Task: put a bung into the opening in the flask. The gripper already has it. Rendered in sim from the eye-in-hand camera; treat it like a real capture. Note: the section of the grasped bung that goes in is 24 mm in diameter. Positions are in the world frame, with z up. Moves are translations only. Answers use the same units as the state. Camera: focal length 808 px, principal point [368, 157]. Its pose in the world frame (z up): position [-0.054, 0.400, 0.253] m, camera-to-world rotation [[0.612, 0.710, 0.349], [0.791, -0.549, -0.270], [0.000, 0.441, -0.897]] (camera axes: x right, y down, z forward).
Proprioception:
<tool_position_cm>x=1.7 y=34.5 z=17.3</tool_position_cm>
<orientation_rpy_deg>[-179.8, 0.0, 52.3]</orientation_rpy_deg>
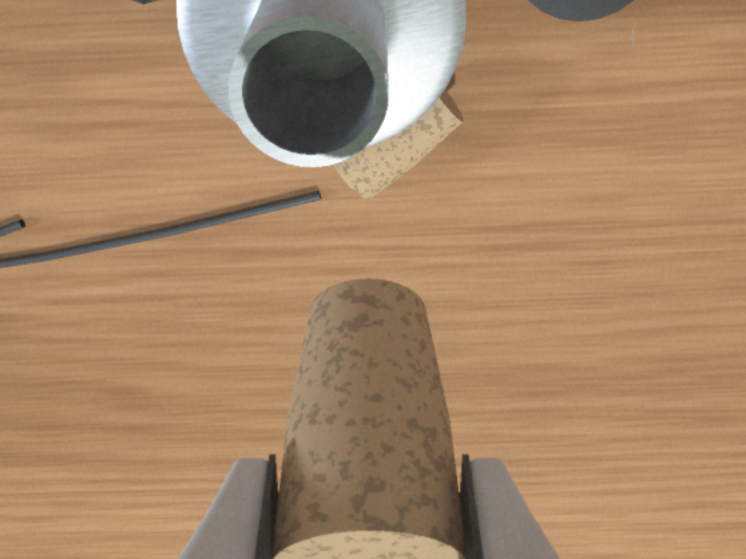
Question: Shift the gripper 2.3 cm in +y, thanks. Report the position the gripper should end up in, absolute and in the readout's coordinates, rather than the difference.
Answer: x=1.7 y=36.8 z=17.3

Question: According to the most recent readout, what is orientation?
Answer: [-179.8, 0.0, 52.3]
